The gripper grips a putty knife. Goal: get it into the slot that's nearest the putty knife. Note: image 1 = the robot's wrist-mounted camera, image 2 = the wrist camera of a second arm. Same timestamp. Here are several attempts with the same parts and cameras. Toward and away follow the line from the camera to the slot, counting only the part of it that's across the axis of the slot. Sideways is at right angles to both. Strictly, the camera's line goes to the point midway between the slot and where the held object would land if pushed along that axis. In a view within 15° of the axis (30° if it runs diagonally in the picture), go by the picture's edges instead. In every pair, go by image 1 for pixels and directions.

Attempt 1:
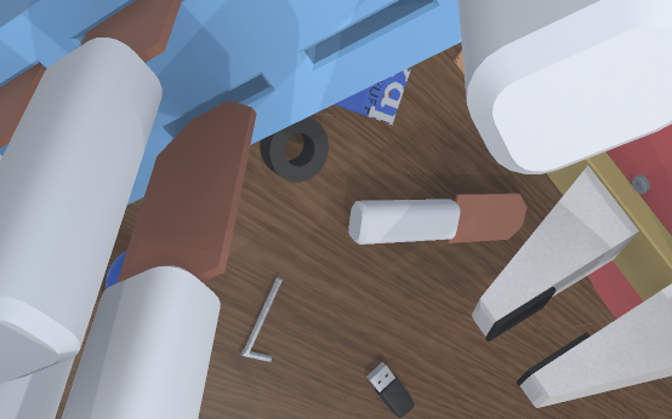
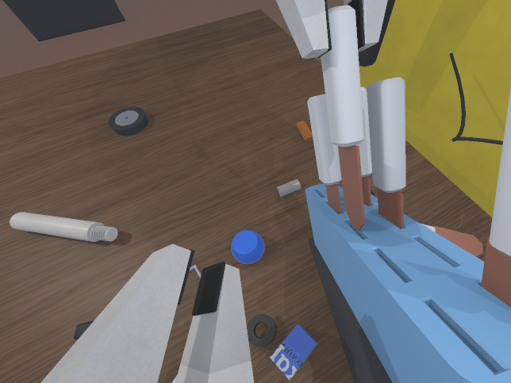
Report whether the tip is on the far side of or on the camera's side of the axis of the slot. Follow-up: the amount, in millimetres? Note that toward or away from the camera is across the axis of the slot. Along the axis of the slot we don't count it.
0.5 mm to the far side
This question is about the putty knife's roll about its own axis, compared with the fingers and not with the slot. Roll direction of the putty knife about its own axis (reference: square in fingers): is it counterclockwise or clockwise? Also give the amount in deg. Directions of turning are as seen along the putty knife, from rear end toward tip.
8 degrees clockwise
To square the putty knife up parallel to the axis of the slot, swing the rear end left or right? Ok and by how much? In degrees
0 degrees
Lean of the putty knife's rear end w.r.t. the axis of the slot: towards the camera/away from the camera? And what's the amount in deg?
0 degrees
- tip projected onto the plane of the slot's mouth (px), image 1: [211, 110]

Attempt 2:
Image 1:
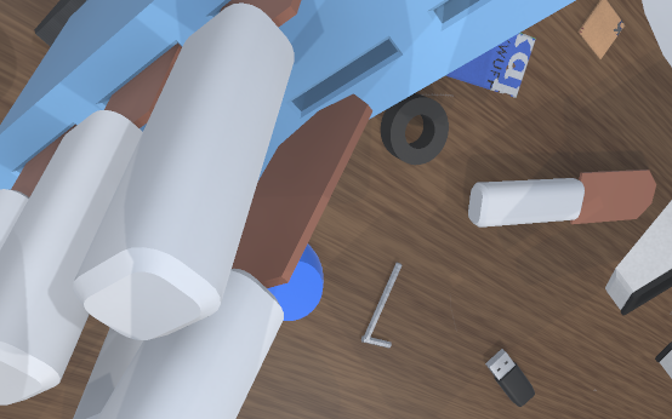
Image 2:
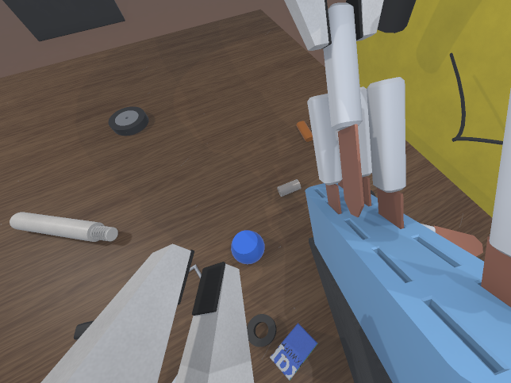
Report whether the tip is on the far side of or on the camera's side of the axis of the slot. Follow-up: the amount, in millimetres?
0.2 mm to the camera's side
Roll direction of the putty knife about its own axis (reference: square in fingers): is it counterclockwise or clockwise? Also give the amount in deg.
1 degree counterclockwise
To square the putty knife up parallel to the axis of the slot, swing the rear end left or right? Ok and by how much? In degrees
11 degrees right
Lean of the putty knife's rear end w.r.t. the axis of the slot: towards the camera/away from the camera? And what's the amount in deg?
5 degrees away
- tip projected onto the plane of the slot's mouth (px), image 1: [342, 79]

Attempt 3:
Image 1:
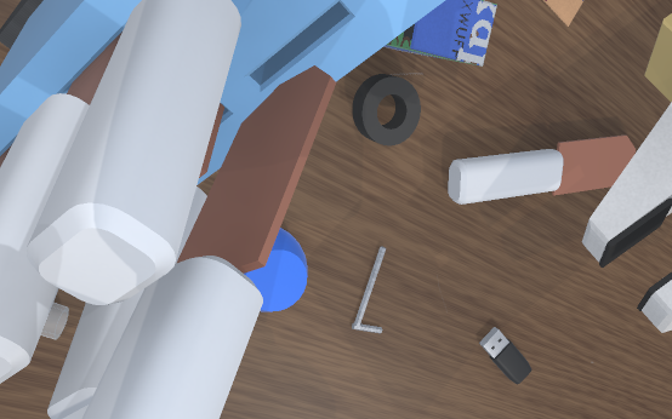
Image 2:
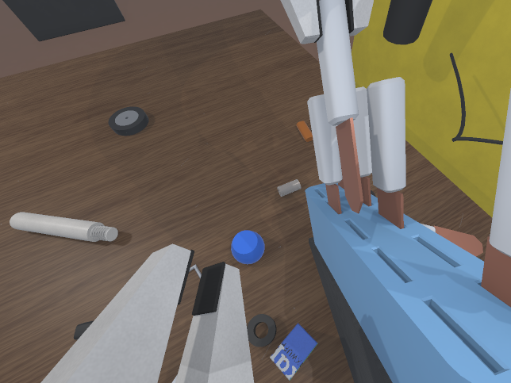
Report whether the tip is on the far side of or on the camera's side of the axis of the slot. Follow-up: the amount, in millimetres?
1.6 mm to the camera's side
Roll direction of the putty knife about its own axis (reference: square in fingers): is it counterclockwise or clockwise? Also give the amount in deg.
0 degrees
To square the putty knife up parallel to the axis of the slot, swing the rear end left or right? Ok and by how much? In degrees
9 degrees right
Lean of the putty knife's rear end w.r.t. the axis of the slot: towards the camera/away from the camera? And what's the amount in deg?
8 degrees away
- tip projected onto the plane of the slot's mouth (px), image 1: [304, 42]
